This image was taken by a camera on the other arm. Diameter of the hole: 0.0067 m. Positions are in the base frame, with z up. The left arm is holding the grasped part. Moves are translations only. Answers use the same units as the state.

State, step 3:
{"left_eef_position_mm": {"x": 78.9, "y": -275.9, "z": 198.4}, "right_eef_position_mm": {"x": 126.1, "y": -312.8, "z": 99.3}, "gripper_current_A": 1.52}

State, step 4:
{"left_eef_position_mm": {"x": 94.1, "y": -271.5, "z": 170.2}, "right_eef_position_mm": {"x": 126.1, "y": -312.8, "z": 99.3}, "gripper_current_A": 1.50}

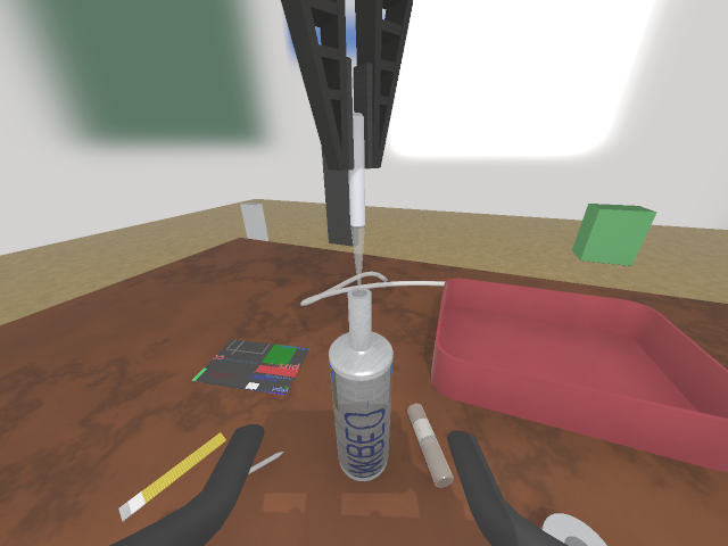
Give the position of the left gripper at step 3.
{"x": 78.9, "y": -275.9, "z": 198.4}
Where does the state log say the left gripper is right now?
{"x": 94.1, "y": -271.5, "z": 170.2}
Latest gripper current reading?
1.50 A
